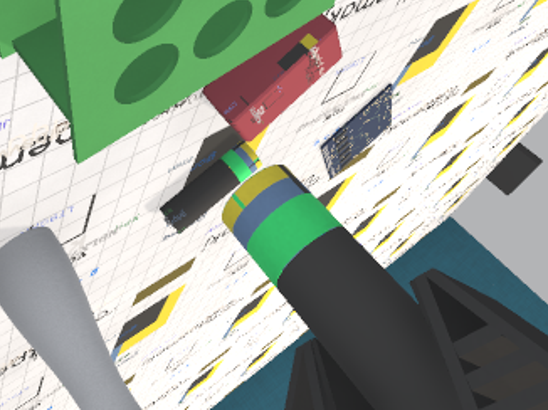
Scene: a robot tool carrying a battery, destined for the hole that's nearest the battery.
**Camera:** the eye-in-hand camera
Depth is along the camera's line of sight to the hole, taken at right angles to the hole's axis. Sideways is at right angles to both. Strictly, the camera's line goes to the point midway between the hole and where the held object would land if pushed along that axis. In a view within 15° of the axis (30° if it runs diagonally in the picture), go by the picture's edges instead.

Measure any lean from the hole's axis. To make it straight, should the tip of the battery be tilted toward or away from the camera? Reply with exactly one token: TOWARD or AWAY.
TOWARD

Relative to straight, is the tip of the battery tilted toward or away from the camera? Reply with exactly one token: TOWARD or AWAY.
AWAY

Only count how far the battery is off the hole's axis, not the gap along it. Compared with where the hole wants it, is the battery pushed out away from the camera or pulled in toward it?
Pulled in
